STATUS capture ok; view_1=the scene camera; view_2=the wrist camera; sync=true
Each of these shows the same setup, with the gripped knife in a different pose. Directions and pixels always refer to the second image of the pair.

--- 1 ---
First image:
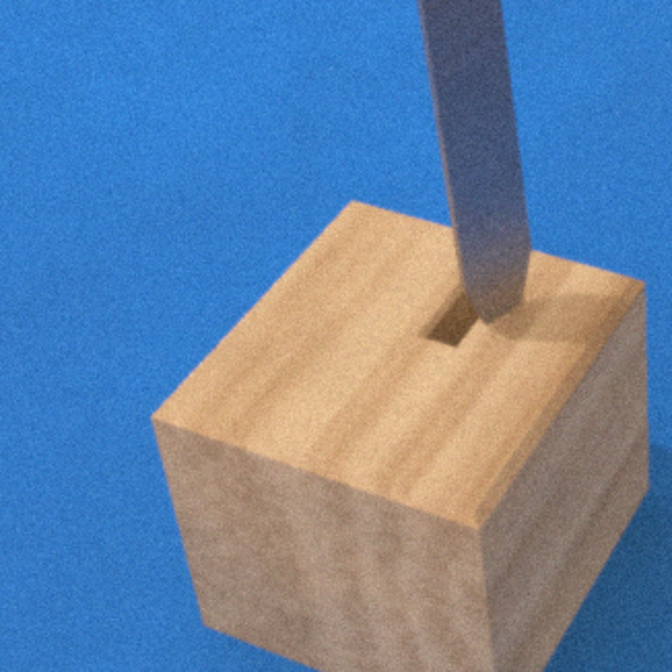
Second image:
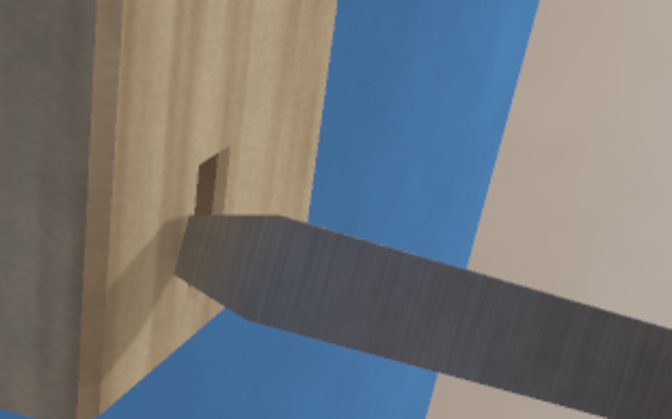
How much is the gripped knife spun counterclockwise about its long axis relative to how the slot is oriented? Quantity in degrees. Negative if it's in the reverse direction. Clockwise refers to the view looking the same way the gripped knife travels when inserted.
-20.9
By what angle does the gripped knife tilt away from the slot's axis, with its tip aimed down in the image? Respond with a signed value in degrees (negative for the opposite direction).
1.1
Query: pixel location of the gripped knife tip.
x=182, y=244
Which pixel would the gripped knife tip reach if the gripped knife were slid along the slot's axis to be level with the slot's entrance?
x=180, y=244
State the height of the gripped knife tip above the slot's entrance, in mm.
0.2 mm

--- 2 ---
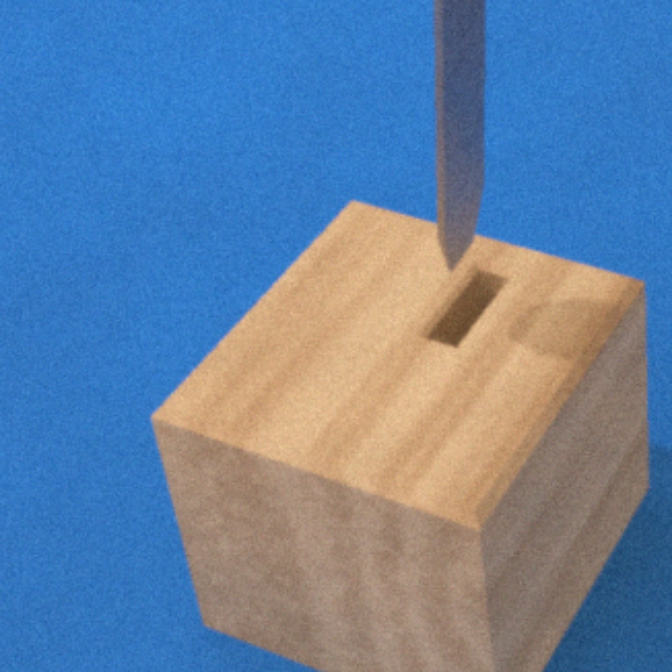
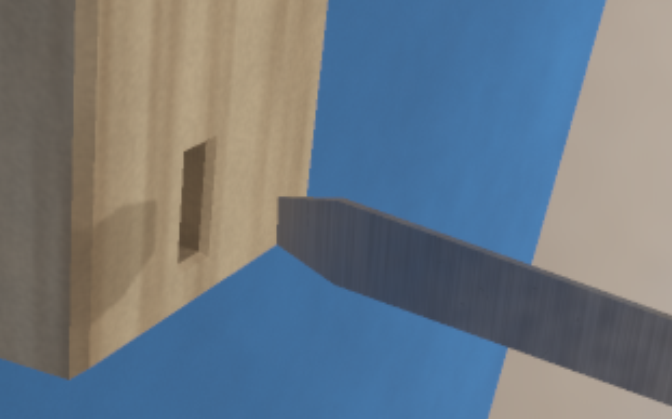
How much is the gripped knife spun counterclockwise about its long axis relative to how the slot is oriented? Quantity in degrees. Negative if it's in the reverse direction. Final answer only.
2.8
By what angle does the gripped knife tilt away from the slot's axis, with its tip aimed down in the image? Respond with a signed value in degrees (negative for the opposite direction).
-1.4
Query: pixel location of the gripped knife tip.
x=278, y=220
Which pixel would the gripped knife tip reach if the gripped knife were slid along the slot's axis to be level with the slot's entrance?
x=191, y=191
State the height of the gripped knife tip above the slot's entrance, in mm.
10.7 mm

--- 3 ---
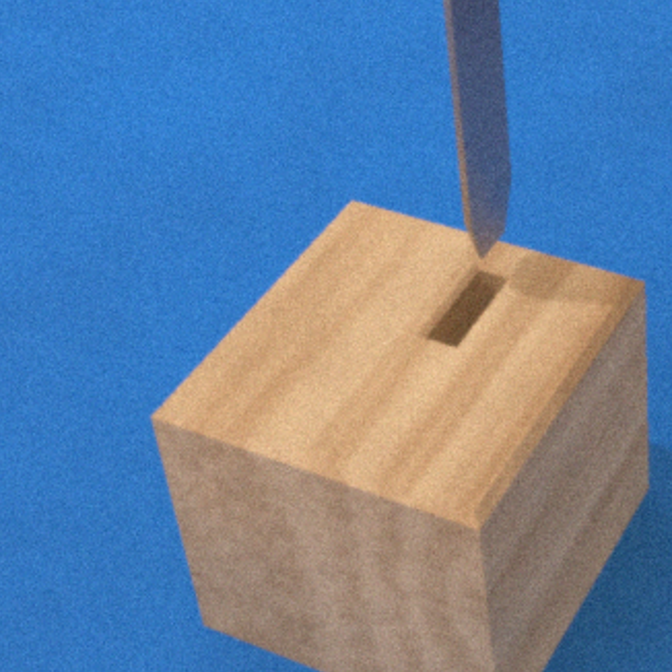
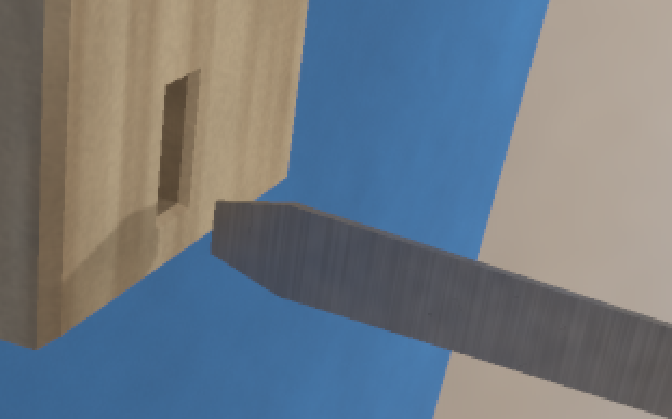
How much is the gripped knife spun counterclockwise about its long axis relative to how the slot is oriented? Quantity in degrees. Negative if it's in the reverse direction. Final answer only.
-0.5
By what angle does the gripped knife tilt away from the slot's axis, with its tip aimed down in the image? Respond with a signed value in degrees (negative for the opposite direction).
0.0
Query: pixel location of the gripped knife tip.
x=213, y=226
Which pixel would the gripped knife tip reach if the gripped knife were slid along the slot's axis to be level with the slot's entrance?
x=172, y=213
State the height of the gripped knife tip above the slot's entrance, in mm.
4.4 mm
